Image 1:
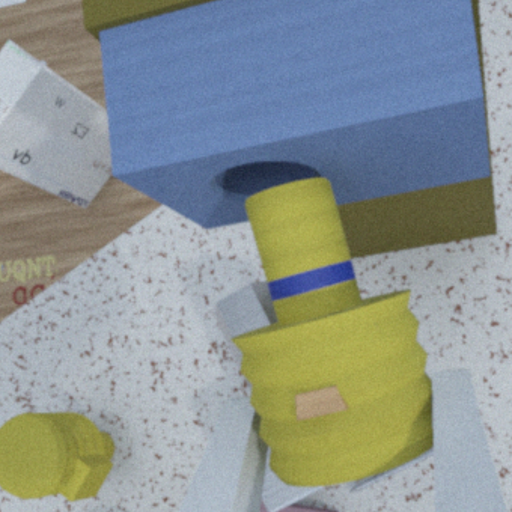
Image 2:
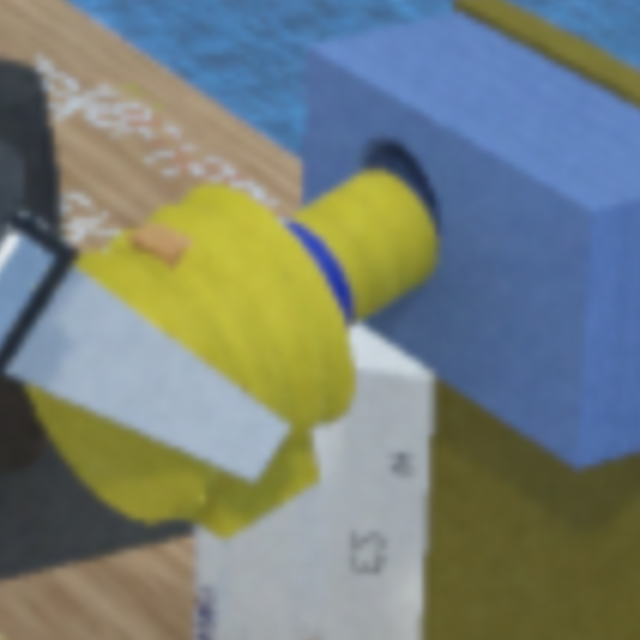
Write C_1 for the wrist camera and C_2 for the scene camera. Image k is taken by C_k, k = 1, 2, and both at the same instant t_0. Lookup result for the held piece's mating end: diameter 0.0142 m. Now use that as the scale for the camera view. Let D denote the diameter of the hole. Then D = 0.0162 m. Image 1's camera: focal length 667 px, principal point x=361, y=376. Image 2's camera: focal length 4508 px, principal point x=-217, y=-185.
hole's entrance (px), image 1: x=266, y=183
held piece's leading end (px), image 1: x=286, y=190
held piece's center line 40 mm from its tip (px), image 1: x=352, y=425
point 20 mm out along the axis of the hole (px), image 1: x=279, y=304
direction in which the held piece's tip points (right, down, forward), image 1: [-0.26, -0.95, -0.15]
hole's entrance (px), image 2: x=394, y=212
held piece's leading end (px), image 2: x=398, y=224
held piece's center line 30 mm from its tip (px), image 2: x=199, y=344
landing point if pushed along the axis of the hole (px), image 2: x=411, y=220
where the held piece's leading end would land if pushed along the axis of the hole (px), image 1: x=285, y=178
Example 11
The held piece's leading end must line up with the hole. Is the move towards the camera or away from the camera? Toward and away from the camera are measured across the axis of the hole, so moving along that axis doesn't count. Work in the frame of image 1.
away
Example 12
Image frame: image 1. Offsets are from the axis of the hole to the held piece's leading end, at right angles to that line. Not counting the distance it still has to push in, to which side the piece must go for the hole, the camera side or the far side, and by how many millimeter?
To the far side, 1.3 mm.
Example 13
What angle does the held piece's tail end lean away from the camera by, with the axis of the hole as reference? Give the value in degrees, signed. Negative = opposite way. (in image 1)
12
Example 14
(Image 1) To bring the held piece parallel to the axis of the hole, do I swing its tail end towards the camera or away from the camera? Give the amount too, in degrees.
towards, 12°
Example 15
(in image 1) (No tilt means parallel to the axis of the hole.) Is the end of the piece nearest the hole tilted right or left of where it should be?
left
